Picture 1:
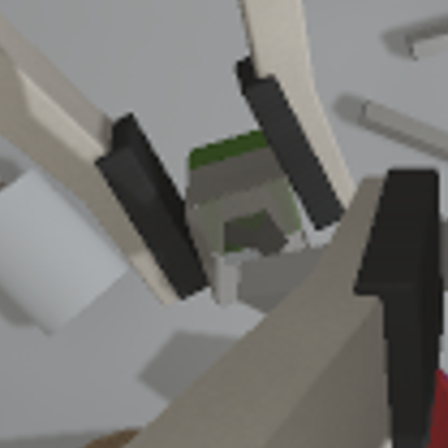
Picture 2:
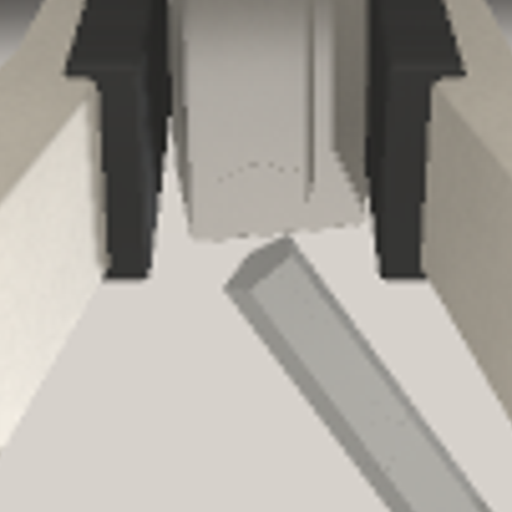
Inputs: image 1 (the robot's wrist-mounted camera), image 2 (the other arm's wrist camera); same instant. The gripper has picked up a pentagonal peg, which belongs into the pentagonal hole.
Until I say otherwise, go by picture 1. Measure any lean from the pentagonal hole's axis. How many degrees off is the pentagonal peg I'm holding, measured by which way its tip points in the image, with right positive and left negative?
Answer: -29.4°
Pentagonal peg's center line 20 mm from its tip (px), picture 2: [352, 389]
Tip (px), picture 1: [261, 283]
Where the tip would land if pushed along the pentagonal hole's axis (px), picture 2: [258, 174]
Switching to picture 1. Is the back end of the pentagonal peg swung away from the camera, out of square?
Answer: No
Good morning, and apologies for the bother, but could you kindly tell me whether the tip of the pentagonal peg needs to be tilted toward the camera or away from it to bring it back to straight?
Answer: Toward
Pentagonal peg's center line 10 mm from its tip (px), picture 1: [291, 278]
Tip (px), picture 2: [260, 264]
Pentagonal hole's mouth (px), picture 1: [252, 243]
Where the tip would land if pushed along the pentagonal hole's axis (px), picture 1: [257, 263]
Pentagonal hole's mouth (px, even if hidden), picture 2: [266, 190]
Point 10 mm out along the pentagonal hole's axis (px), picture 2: [267, 267]
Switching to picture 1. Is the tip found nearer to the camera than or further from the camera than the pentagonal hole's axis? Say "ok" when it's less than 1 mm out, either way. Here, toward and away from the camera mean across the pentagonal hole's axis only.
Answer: Further
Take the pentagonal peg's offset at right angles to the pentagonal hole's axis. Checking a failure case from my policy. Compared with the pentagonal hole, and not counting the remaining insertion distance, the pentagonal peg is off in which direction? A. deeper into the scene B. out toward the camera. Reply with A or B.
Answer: A
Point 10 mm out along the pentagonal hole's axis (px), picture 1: [255, 259]
